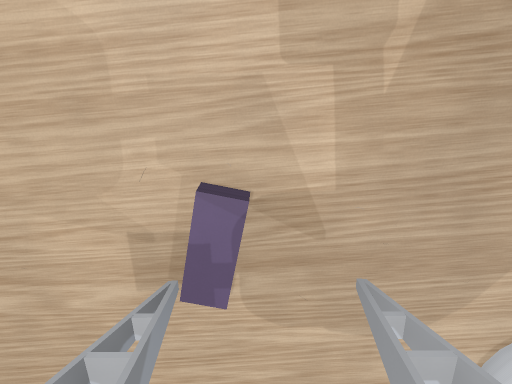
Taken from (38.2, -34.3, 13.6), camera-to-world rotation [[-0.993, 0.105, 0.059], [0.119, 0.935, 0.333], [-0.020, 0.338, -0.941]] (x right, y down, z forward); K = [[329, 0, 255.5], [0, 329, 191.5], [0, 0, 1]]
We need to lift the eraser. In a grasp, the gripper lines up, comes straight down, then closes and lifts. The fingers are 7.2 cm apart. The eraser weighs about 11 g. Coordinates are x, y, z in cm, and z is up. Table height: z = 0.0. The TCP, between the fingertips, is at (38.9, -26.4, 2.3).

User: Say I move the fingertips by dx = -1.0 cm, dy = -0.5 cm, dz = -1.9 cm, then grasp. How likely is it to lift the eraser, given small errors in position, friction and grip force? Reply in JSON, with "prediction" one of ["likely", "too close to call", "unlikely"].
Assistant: {"prediction": "unlikely"}

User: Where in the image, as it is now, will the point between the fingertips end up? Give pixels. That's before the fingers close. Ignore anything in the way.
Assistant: (286, 246)

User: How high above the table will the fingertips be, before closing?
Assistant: 0.4 cm

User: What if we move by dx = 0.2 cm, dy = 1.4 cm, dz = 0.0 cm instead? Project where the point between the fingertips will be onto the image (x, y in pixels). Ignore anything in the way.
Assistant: (266, 312)

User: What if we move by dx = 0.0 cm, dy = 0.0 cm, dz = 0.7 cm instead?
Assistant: (266, 294)

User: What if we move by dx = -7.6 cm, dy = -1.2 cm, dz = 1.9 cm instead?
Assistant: (495, 266)
